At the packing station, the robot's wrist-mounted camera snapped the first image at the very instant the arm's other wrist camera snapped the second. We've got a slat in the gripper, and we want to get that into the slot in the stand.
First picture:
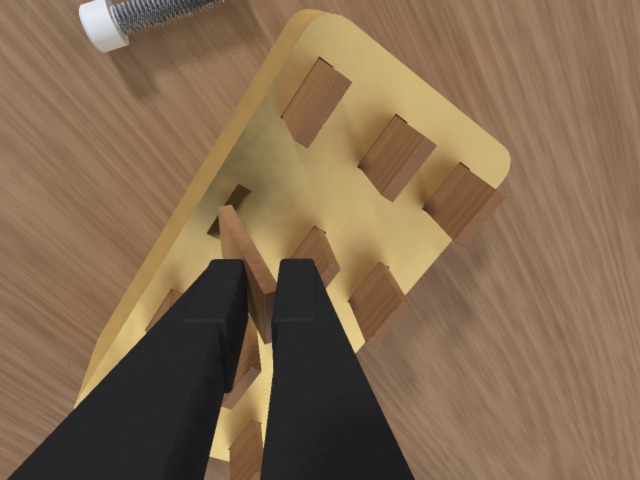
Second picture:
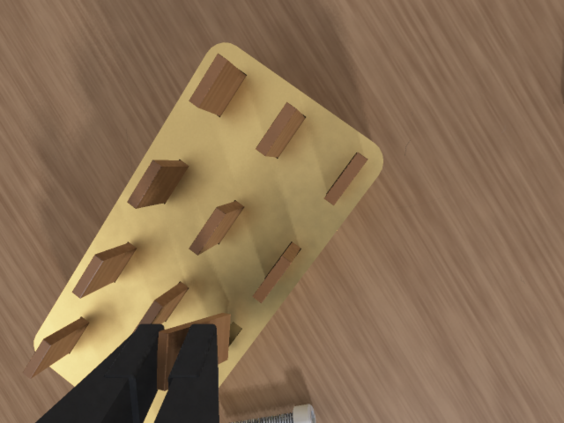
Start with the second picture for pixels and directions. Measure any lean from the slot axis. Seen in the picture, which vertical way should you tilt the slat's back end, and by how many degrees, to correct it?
Down, 10°

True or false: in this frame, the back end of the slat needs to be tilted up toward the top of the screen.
False

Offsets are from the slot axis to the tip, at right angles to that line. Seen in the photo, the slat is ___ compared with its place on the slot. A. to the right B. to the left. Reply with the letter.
A

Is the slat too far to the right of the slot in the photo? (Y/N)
Y

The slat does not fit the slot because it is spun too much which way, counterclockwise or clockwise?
counterclockwise

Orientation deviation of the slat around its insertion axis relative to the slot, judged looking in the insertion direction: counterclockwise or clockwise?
counterclockwise

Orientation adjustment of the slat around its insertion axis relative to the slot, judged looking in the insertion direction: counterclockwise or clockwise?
clockwise

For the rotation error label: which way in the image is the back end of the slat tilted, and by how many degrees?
Left, 15°

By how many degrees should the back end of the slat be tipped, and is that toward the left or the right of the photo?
15°, toward the right.

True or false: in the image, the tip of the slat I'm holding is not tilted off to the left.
True

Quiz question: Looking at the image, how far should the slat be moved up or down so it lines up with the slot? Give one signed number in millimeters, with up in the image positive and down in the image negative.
-4.0 mm

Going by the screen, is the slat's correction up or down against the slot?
The correction is down on the screen.

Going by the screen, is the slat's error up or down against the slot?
The error is up on the screen.
